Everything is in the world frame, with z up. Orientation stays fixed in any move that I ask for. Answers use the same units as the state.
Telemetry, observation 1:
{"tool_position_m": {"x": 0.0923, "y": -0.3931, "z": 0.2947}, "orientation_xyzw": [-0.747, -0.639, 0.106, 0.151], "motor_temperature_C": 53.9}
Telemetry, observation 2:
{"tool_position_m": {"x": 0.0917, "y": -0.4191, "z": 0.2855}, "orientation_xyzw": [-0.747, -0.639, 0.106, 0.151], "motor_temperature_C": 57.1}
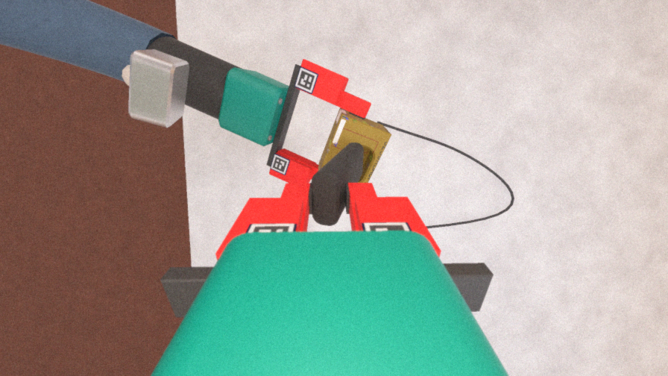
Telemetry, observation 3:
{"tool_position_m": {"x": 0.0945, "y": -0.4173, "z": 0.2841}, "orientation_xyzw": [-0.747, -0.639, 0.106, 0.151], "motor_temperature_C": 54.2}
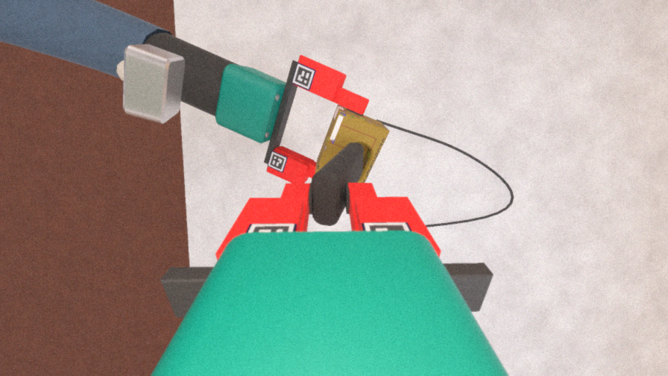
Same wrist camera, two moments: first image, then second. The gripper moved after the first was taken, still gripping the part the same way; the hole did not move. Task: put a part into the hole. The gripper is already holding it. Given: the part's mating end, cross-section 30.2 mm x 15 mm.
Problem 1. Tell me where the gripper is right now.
{"x": 0.0945, "y": -0.4173, "z": 0.2841}
